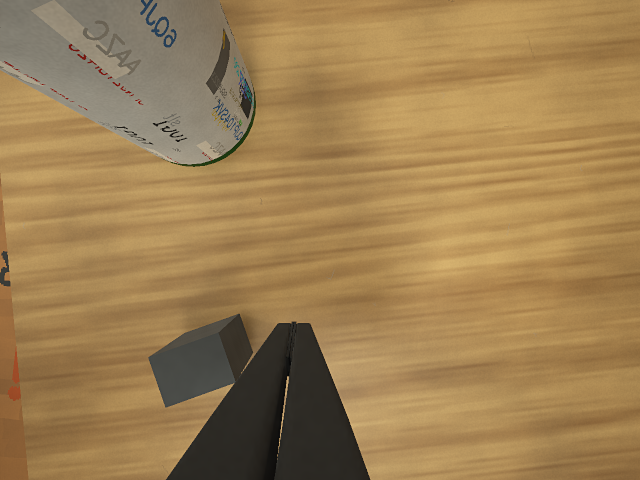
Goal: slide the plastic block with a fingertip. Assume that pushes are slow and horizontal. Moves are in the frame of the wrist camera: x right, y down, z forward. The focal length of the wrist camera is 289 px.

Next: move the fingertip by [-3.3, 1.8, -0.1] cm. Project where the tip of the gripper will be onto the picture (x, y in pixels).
[217, 371]

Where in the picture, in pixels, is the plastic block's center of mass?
[207, 354]

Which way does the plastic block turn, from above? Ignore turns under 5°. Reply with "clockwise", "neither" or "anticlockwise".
clockwise

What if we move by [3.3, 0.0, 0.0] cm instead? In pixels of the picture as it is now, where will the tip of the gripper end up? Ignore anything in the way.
[370, 329]

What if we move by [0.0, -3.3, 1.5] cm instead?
[297, 251]

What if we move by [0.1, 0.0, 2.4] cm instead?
[300, 315]
